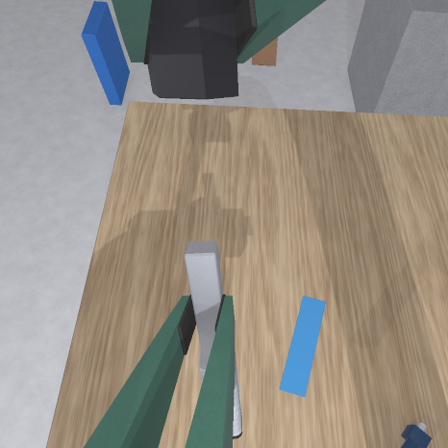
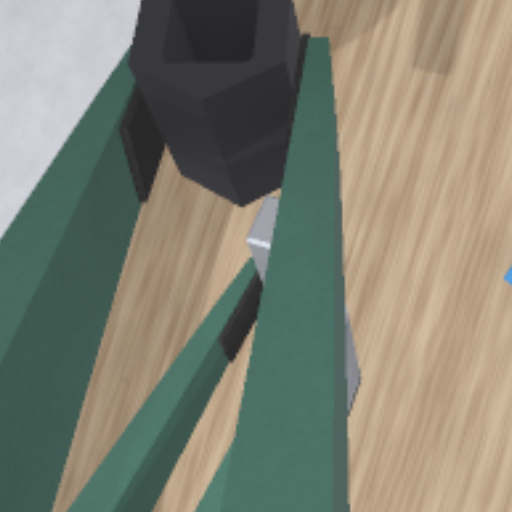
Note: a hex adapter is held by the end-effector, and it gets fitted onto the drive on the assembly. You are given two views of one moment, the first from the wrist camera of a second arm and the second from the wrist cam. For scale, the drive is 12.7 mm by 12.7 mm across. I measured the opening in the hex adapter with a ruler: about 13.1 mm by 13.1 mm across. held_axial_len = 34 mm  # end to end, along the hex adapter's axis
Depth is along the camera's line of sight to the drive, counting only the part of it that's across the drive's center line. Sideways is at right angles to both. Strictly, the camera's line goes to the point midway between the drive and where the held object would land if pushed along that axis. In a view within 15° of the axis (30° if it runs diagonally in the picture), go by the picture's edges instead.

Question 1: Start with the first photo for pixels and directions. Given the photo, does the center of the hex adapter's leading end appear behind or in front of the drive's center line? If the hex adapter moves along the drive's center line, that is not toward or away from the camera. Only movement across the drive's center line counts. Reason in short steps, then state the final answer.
The first photo: leading end at (195, 95), drive at (201, 247)
The second photo: leading end at (249, 141), drive at (280, 222)
Let g be the gap along the axis, d the offset away from the first photo's camera, and s the offset to the right in the first photo
s ≈ 4.9 mm
In the first photo it looks 44.0 mm out along the axis: 0.9 g + 0.43 d - 0.01 s = 44.0
In the second photo it looks 15.2 mm out along the axis: 0.47 g + 0.76 d - 0.44 s = 15.2
Solving: g = 54.0 mm, d = -10.5 mm
So: In front
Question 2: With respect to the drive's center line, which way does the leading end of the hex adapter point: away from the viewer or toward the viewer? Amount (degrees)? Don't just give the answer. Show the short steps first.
If it were straight, the hex adapter would be seen about 87° from end-on
It's seen about 85° from end-on
Its back end leans 87 - 85 = 2° toward the viewer, so its leading end points away from the viewer
So: Away, 2 degrees
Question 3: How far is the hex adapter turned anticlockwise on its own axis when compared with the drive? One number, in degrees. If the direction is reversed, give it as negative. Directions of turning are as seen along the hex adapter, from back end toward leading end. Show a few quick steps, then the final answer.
Across its leading end, its midline runs from (155, 95) to (231, 94)
Matched to the drive, that would run from (155, 94) to (233, 95)
So it's rolled about 18° anticlockwise
So: 18
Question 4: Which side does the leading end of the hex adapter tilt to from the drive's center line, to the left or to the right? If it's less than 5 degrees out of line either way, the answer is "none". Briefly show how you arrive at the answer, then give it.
Leading end at (195, 95)
10 mm back along its center line: (190, 53)
If it were straight, that would be at (190, 53)
The difference has a component of 0.4 px to the right
At about 3.7 px/mm, that's 0.4 / 3.7 = 0.1 mm
Its back end leans asin(0.1 / 10) = 1° that way, so its leading end points to the left
So: none
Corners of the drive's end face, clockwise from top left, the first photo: (188, 241), (215, 240), (213, 252), (185, 253)
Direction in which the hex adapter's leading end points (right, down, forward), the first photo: [-0.02, 0.81, 0.58]
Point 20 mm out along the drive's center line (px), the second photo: (267, 180)
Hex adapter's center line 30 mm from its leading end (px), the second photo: (216, 41)
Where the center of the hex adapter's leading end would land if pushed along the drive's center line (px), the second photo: (288, 269)
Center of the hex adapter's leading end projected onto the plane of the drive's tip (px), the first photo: (215, 257)
